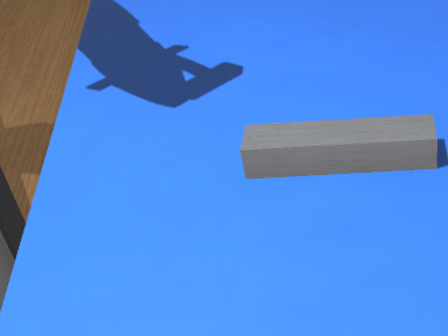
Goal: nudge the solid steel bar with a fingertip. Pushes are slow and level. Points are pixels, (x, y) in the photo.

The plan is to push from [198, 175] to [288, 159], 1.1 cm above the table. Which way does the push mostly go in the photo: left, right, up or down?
right

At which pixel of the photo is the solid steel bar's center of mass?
[339, 146]

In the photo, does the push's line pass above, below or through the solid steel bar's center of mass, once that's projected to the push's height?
Through it

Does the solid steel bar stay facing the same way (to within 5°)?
Yes
